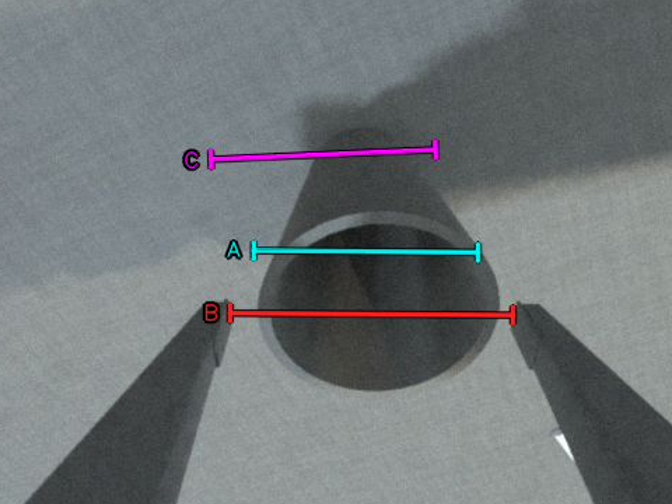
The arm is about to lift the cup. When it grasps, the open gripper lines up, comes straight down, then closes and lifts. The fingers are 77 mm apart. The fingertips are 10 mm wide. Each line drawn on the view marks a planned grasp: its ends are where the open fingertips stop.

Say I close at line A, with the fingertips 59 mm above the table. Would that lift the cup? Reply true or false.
true
